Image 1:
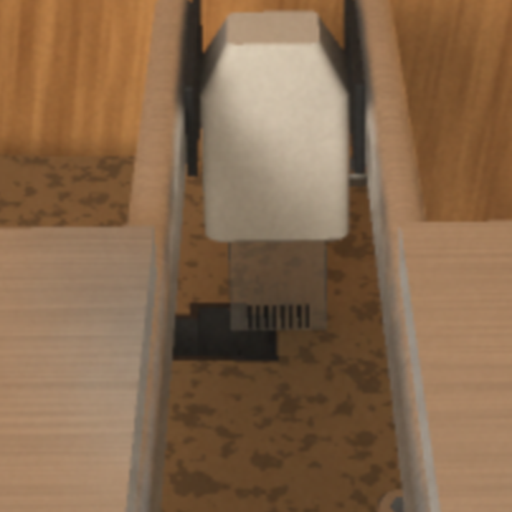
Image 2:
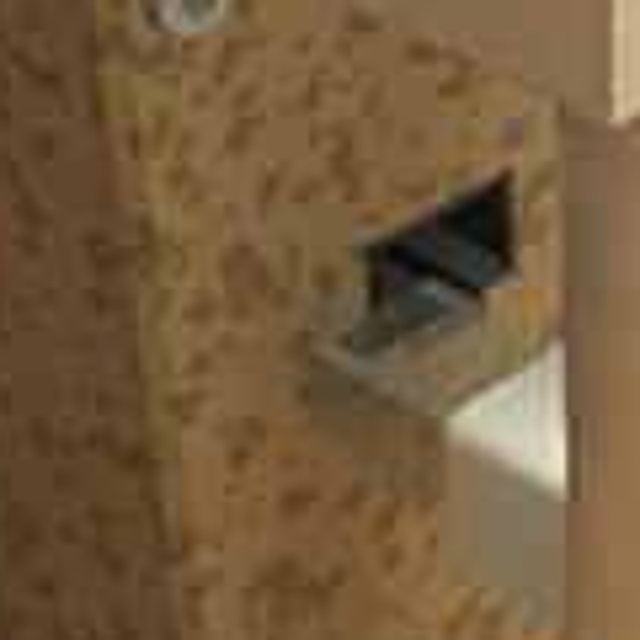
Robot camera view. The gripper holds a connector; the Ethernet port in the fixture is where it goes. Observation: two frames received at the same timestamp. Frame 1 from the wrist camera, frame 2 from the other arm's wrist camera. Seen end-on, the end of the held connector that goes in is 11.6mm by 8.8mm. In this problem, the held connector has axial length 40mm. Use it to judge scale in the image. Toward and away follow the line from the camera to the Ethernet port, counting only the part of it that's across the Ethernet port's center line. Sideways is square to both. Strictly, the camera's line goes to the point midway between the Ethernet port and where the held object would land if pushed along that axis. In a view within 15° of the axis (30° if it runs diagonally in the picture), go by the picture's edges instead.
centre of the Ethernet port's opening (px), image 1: (219, 337)
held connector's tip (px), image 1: (278, 314)
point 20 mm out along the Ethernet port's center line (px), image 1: (222, 197)
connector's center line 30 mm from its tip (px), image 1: (274, 103)
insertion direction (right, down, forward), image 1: [-0.02, 0.92, 0.39]
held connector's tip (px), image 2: (372, 353)
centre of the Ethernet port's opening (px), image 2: (442, 259)
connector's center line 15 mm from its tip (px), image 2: (531, 438)
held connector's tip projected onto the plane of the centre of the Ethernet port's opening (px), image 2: (368, 350)
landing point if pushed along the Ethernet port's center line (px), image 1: (278, 317)
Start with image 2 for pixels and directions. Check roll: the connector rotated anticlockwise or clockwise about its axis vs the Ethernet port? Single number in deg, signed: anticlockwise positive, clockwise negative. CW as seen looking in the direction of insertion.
-1
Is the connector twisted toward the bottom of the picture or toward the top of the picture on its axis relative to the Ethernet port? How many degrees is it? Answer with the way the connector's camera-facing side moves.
up, 1°
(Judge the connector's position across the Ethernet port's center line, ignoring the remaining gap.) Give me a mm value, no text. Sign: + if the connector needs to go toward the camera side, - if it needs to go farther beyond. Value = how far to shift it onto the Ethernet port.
-2.0
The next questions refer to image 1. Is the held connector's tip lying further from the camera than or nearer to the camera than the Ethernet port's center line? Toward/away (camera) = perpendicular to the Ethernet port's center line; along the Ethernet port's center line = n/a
further
